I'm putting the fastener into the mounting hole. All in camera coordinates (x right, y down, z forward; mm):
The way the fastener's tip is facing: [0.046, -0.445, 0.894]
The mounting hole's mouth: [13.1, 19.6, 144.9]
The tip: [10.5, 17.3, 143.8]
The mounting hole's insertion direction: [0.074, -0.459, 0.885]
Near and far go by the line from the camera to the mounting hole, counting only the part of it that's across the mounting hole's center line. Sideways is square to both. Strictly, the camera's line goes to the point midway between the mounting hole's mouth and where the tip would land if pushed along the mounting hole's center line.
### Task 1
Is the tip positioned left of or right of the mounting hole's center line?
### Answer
Left

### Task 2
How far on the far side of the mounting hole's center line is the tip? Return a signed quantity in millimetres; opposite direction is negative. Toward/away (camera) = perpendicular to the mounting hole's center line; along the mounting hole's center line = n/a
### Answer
-3

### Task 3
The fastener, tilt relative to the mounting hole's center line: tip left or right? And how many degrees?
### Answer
1.6° left

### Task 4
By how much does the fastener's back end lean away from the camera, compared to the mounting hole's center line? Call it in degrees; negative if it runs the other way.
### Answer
-0.9
